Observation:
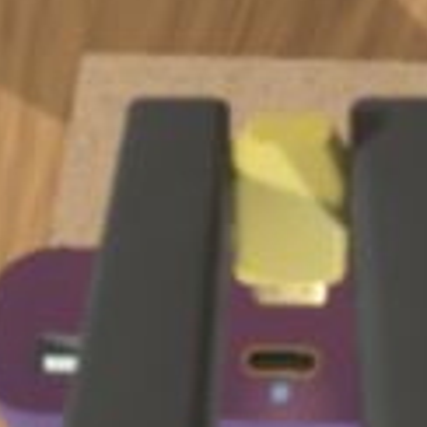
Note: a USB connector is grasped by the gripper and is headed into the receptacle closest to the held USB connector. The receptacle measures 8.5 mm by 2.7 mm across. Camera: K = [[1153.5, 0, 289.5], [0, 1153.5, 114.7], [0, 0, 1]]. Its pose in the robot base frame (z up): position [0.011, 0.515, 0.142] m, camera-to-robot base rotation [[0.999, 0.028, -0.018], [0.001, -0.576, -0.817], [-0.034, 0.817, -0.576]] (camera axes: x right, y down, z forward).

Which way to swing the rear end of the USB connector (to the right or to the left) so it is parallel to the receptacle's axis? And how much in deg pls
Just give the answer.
0 degrees
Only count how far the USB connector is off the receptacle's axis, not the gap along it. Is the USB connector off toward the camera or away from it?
away
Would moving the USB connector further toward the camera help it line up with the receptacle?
Yes
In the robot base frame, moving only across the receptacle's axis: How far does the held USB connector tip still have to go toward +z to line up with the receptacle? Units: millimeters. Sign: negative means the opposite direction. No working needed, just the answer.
1.9
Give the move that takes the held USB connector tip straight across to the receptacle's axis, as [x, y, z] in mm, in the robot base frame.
[-0.9, 0.0, 1.9]
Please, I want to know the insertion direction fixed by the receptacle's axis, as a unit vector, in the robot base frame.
[0.00, -1.00, 0.00]
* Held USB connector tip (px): (289, 293)
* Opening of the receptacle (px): (281, 360)
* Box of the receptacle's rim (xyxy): [247, 349, 316, 372]
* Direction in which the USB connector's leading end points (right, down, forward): [0.00, 0.58, 0.82]
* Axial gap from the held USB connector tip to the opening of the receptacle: 14.5 mm
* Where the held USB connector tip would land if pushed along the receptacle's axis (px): (289, 346)
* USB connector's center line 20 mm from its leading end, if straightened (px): (289, 201)
